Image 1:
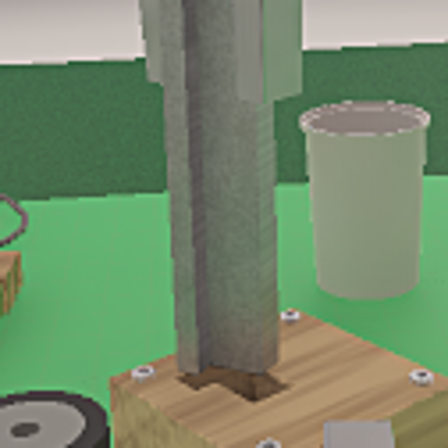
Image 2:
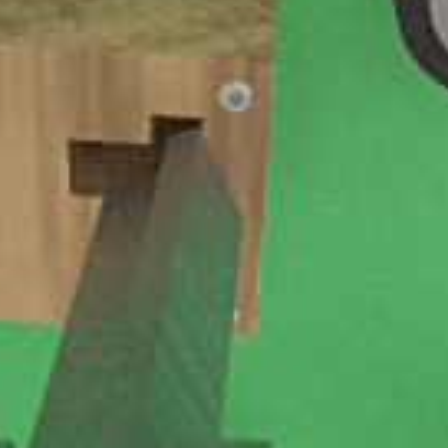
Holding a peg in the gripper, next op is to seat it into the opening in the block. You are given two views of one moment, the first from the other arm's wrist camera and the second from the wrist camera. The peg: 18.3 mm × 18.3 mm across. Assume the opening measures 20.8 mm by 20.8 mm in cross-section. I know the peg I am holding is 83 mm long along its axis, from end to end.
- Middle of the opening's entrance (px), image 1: [242, 377]
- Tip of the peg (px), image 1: [234, 364]
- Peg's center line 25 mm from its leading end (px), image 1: [230, 257]
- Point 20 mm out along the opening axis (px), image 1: [238, 290]
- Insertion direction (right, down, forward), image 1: [0.03, 0.96, 0.27]
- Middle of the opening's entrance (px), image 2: [134, 172]
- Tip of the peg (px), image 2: [170, 187]
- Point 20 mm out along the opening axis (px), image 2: [118, 245]
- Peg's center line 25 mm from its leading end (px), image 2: [149, 281]
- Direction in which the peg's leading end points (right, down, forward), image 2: [0.04, -0.51, 0.86]
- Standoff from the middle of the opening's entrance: 0.3 mm
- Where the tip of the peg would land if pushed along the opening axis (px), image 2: [170, 186]
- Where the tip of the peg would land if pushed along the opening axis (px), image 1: [234, 366]
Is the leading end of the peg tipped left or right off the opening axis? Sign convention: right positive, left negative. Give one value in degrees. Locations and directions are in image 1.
-1
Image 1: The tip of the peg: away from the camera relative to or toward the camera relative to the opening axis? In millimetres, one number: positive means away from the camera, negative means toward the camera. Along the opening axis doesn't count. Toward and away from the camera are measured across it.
5.8
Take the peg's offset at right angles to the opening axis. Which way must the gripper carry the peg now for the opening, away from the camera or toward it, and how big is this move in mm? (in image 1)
Toward the camera, 5.8 mm.
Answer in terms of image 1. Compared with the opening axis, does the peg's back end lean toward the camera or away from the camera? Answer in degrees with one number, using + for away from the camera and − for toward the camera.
-1
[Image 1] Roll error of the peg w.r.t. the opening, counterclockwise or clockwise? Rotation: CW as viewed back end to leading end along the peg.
Counterclockwise
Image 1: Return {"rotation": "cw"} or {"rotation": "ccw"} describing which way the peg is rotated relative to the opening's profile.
{"rotation": "ccw"}
